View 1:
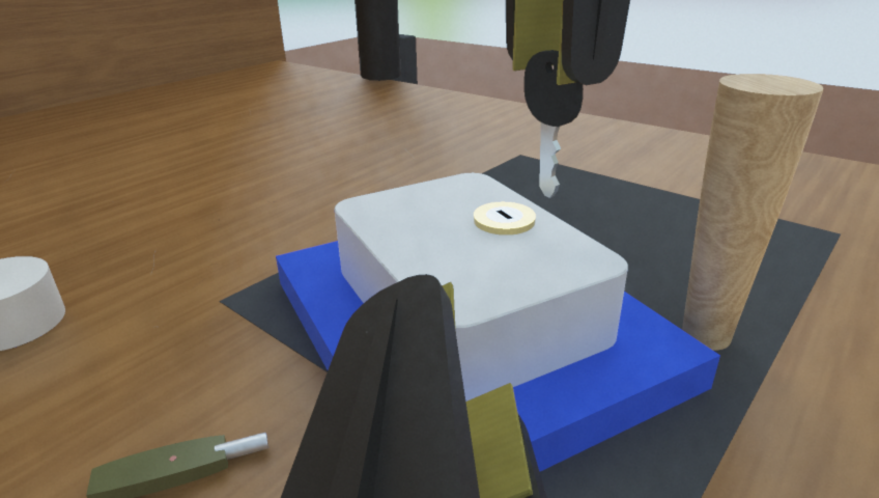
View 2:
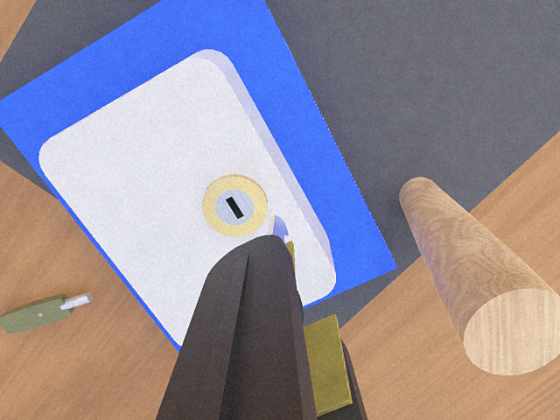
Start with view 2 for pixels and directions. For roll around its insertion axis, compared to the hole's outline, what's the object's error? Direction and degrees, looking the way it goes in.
Counterclockwise 8°
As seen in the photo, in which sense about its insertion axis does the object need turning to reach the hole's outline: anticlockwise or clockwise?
clockwise
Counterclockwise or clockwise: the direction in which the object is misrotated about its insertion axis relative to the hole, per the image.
counterclockwise
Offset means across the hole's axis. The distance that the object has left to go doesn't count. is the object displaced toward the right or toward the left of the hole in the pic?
toward the right
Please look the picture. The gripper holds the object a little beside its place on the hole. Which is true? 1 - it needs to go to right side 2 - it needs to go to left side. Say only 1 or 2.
2
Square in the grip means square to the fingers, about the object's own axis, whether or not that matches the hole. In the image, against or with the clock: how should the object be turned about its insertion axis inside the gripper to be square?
with the clock
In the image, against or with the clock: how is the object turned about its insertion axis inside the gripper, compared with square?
against the clock
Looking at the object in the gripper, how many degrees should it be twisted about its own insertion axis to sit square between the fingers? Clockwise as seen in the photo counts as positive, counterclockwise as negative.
8°
